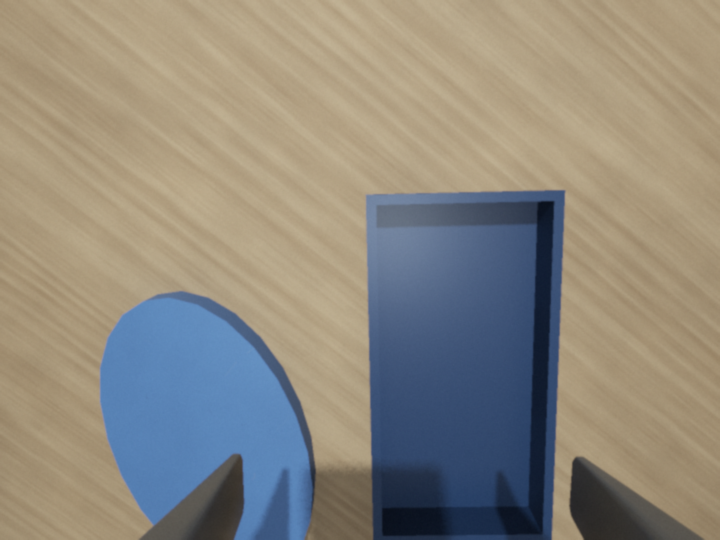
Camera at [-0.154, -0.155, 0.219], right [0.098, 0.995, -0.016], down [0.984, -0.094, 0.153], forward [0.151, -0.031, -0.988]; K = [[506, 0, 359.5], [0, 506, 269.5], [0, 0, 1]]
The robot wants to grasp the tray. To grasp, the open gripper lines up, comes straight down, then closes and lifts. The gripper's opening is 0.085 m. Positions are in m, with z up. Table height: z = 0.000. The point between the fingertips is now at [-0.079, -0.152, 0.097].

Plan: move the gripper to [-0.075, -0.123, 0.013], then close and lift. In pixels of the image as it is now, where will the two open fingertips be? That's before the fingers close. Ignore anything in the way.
[359, 372] and [560, 373]

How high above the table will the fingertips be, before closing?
0.013 m

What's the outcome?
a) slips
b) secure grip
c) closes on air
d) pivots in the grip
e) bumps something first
b

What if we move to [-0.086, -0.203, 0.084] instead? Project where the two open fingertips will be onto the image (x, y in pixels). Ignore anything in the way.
[77, 445] and [371, 447]

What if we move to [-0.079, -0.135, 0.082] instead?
[312, 446] and [607, 448]

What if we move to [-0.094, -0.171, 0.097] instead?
[164, 431] and [494, 433]

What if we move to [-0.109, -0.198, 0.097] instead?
[48, 386] and [381, 388]

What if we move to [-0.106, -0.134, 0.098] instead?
[297, 379] and [640, 381]

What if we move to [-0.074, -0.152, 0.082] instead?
[258, 467] and [550, 469]

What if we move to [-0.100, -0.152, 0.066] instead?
[258, 362] and [528, 363]
